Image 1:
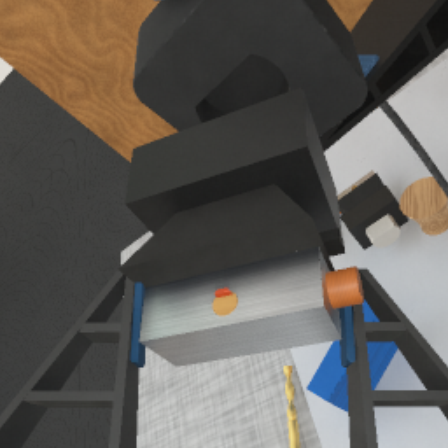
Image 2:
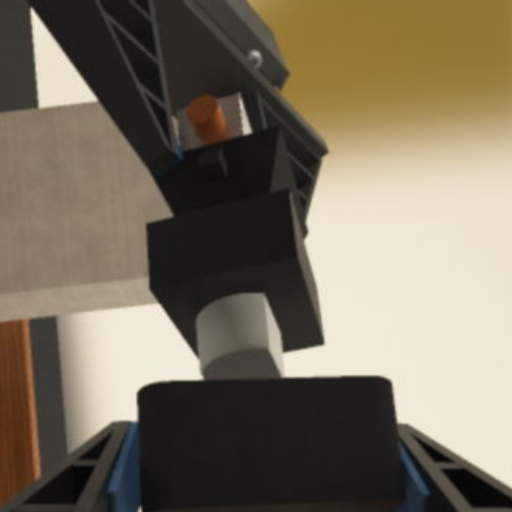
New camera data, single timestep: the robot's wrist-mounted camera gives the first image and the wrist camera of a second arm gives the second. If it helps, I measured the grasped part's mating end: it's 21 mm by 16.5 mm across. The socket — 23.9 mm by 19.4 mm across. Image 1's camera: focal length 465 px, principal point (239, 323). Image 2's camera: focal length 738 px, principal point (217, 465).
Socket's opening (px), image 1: (242, 101)
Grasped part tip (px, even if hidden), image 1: (240, 132)
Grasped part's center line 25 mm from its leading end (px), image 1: (240, 214)
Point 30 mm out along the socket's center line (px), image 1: (250, 187)
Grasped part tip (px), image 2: (250, 371)
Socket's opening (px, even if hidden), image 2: (251, 421)
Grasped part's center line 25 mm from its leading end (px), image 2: (239, 267)
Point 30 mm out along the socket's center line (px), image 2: (241, 287)
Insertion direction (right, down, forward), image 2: [0.06, 0.97, -0.25]
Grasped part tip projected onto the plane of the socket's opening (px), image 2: (254, 423)
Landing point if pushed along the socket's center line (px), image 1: (237, 102)

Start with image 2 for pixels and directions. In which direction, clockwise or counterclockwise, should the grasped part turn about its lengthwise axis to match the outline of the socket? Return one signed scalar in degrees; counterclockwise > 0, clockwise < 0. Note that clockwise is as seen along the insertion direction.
20

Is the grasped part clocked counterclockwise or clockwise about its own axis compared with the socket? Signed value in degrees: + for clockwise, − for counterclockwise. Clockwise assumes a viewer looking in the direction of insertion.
20

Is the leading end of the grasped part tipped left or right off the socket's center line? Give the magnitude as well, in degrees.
Right, 1°

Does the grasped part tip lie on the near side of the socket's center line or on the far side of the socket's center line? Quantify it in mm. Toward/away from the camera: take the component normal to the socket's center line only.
Far side, 1.1 mm

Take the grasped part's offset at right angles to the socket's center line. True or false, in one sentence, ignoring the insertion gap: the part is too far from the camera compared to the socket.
True, it is too far from the camera.

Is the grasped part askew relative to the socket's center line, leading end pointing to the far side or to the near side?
Near side

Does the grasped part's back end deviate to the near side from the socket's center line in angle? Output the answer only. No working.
No

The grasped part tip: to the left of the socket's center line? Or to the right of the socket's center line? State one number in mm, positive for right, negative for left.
0.5
